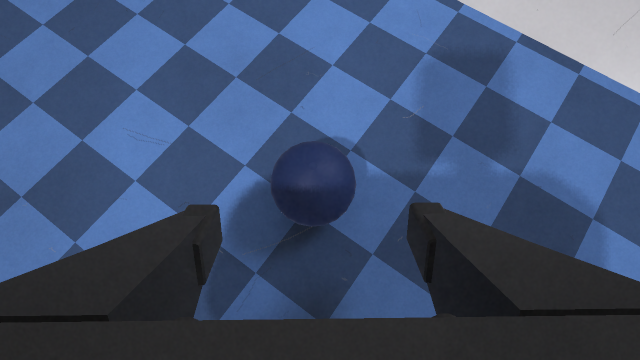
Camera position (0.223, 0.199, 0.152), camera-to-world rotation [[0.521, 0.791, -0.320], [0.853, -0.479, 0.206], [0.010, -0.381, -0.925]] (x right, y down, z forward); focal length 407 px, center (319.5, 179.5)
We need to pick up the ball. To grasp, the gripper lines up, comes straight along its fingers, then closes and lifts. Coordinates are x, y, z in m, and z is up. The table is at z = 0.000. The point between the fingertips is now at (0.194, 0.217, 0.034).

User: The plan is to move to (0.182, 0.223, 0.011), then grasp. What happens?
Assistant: It's held firmly, and lifts cleanly.
